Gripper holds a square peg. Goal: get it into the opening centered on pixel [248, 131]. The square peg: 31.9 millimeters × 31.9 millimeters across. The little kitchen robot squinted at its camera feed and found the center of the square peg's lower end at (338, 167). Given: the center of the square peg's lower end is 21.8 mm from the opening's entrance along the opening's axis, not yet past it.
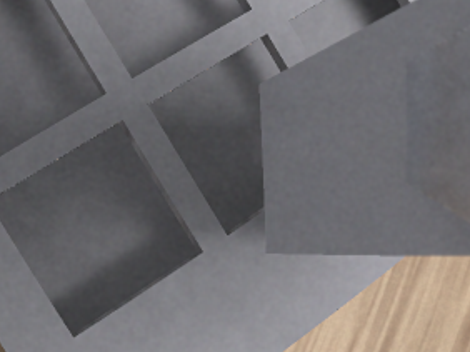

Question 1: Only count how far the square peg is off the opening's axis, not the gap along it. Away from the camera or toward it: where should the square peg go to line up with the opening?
Toward it

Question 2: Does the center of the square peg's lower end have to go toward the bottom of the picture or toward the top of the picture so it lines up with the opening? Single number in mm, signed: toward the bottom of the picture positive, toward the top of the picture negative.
-12.0

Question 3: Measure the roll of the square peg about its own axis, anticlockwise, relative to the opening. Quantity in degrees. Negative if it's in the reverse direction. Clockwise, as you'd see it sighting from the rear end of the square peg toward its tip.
-31

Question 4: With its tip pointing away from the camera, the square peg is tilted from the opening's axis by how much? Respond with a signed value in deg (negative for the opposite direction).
0

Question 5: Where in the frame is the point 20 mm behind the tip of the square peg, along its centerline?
(391, 155)

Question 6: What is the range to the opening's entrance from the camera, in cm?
16.9 cm

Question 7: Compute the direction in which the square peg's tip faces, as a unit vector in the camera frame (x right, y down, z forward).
[-0.25, 0.14, 0.96]

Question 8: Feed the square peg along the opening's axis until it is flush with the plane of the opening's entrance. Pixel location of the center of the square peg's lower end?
(293, 176)
